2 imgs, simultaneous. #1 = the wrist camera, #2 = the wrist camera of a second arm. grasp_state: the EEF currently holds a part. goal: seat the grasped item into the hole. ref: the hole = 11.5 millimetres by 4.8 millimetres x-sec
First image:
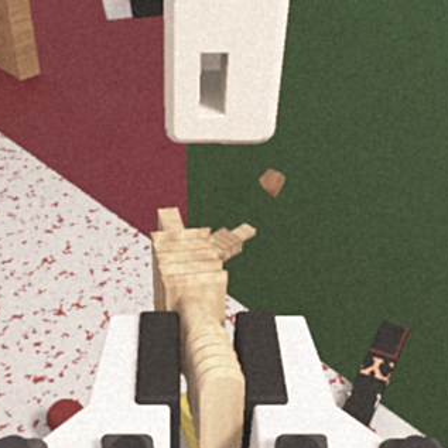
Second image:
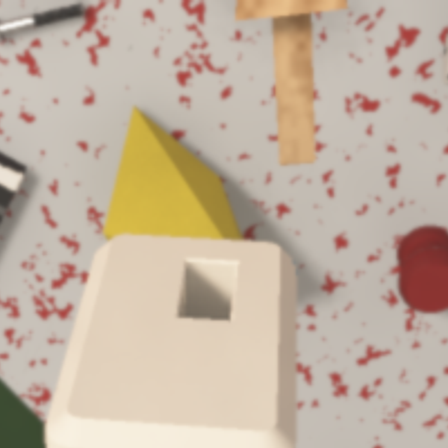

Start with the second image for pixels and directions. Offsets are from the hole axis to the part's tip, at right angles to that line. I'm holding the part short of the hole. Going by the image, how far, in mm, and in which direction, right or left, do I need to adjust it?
7.8 mm, left

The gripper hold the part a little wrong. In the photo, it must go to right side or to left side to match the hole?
Left side

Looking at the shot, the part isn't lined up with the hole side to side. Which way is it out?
Right

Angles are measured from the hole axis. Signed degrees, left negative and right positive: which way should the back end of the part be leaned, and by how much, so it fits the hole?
+7.9°

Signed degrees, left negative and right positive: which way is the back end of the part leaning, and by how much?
-7.9°

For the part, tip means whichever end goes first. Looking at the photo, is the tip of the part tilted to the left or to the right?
To the right.

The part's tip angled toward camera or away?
away

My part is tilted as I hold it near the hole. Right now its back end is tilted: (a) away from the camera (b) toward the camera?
b

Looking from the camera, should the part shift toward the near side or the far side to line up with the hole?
Near side

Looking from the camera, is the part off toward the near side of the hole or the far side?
Far side

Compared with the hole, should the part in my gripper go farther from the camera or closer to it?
It should go closer to the camera.
